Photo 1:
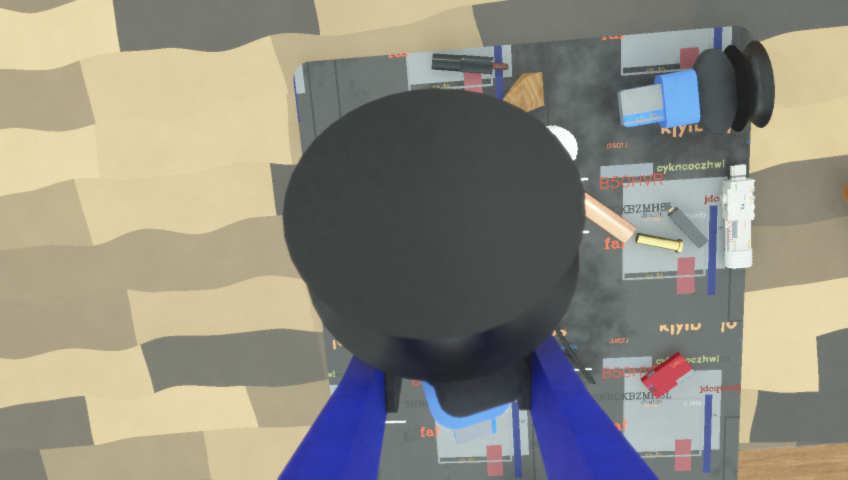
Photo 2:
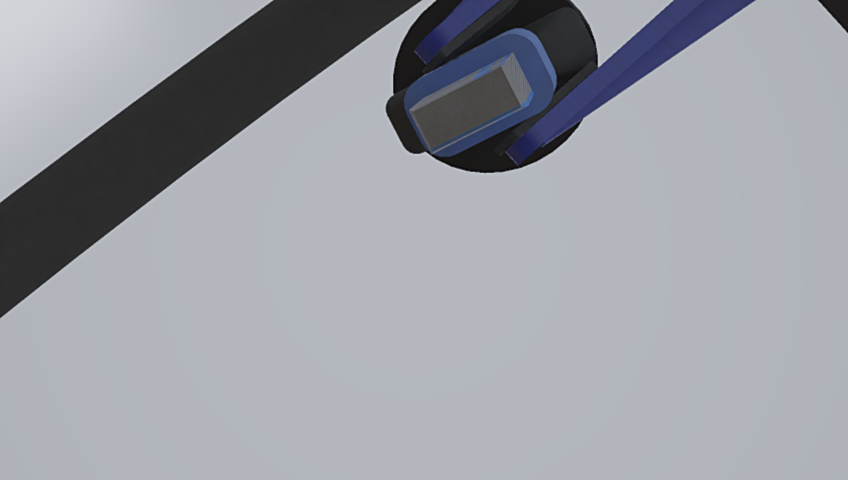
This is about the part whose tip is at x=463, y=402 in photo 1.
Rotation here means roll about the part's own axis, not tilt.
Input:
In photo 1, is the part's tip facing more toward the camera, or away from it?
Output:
Away
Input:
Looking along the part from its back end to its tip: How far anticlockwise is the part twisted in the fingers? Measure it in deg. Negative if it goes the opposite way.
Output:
16
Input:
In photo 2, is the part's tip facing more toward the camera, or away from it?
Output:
Toward
